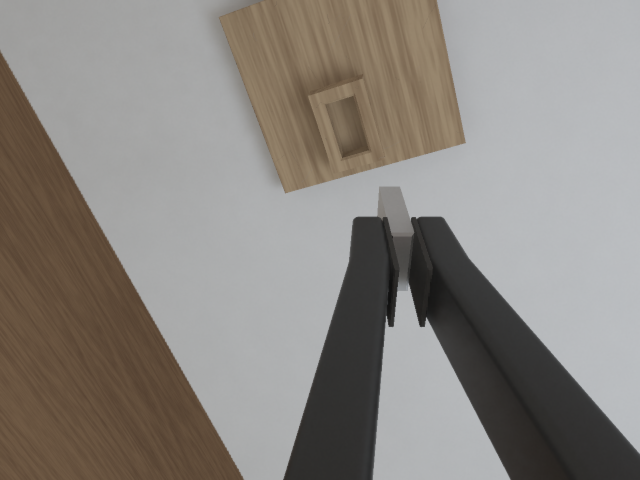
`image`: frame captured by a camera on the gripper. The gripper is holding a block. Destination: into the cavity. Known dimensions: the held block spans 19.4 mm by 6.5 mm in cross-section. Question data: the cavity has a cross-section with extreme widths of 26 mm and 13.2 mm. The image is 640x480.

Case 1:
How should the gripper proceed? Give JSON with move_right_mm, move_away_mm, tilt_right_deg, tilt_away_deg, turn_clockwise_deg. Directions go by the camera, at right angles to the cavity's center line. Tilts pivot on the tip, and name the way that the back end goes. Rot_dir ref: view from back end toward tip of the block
{"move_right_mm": -15.6, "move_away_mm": -7.4, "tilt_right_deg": -5, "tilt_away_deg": -4, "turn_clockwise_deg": -18}
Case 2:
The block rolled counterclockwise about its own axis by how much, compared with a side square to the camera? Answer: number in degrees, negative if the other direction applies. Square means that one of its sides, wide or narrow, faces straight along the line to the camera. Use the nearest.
-16
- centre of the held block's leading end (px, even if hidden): (387, 212)
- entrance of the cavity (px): (347, 128)
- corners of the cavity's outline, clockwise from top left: (325, 105), (353, 96), (369, 150), (341, 158)
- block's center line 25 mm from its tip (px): (397, 254)
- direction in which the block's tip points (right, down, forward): [0.00, -0.52, 0.85]
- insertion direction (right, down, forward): [0.08, -0.46, 0.89]
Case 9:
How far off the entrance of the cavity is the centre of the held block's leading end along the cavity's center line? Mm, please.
Unclear when looking along the axis: roughly 66 to 90 mm. A side view would help.
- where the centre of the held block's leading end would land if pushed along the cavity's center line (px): (381, 144)
